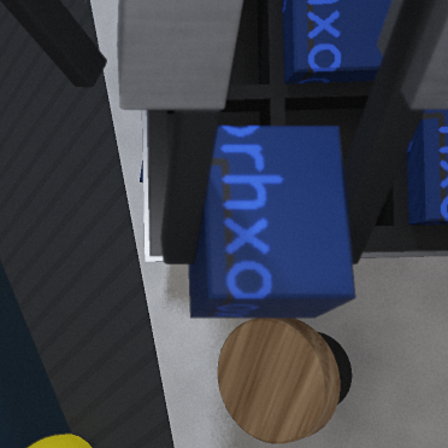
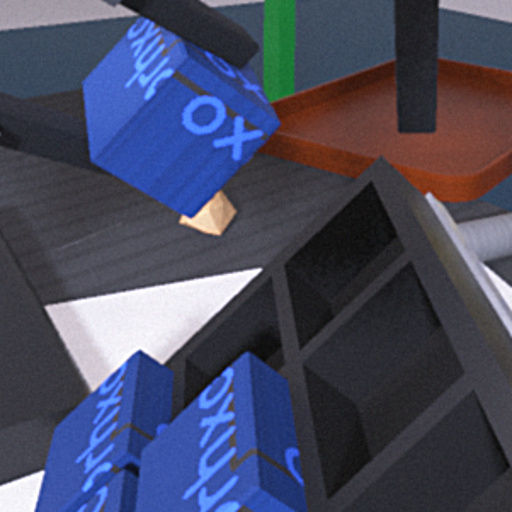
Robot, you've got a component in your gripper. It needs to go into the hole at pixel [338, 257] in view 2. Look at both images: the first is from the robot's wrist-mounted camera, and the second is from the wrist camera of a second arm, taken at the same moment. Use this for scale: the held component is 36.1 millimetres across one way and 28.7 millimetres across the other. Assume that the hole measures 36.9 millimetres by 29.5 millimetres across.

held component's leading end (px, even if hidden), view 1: (247, 243)
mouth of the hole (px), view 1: (219, 164)
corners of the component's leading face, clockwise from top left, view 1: (187, 174), (299, 174), (310, 315), (192, 315)
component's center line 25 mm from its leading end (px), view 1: (274, 210)
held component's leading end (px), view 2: (222, 134)
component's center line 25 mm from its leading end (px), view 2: (134, 73)
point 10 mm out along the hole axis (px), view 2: (307, 230)
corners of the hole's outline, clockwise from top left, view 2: (283, 264), (371, 180), (405, 250), (299, 350)
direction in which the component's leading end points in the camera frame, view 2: [0.62, 0.52, 0.58]
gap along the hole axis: 32.1 mm
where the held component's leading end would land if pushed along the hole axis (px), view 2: (319, 218)
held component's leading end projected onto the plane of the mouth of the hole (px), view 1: (227, 247)
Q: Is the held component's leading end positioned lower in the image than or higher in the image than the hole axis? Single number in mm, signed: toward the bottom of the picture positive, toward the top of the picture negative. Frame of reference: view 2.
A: -3.9
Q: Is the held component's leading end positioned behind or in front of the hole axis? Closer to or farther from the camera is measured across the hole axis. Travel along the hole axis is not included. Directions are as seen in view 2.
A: behind
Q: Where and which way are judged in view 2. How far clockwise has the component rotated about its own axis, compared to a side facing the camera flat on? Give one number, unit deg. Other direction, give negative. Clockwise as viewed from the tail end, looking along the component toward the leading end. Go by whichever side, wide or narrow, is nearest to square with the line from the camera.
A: +16
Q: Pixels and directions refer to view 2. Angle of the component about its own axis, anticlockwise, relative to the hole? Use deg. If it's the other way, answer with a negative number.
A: -1
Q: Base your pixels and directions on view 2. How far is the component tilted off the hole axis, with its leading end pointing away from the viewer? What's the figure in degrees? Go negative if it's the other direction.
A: +12
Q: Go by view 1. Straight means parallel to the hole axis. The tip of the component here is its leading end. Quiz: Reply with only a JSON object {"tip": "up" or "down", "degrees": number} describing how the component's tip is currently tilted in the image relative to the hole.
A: {"tip": "down", "degrees": 13}
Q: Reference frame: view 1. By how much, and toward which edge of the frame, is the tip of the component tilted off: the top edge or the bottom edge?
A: 13° toward the bottom edge
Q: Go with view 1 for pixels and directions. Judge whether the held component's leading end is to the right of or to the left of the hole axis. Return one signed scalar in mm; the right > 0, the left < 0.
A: +2.2
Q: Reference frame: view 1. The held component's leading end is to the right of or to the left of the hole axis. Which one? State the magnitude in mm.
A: right, 2.2 mm
